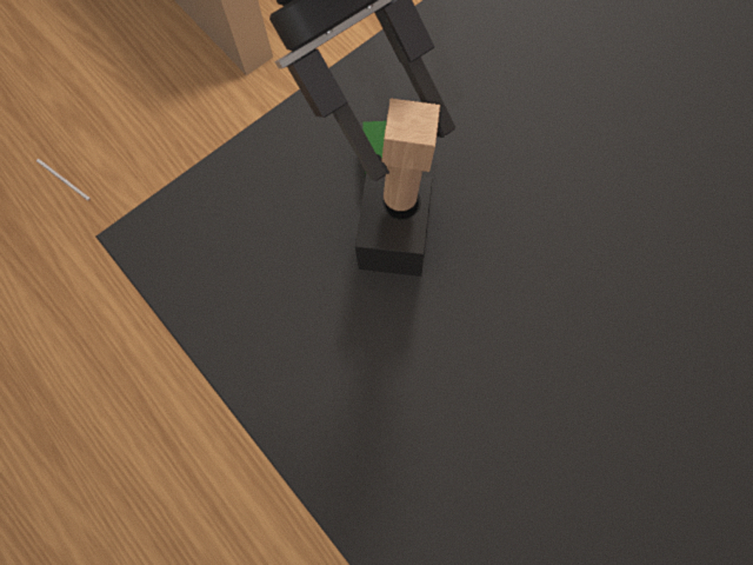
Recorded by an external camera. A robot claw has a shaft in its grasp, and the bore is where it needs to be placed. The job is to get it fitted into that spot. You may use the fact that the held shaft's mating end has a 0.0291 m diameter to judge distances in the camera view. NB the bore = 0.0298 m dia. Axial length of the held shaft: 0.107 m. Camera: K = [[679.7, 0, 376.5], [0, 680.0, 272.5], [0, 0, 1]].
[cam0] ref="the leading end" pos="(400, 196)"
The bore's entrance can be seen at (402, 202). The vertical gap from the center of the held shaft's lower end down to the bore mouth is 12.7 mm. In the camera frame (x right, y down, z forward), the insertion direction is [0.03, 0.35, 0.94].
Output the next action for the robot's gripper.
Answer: Swing the shaft's upper end 5° left and 4° closer to the camera, pivoting on its leading end. Shift the shaft 2 mm right. Then guide it straight in.

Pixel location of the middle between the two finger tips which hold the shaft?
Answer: (413, 154)

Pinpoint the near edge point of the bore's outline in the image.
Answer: (401, 218)

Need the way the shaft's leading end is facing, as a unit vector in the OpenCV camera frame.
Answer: [-0.05, 0.41, 0.91]

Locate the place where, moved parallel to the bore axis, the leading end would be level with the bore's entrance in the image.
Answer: (400, 203)
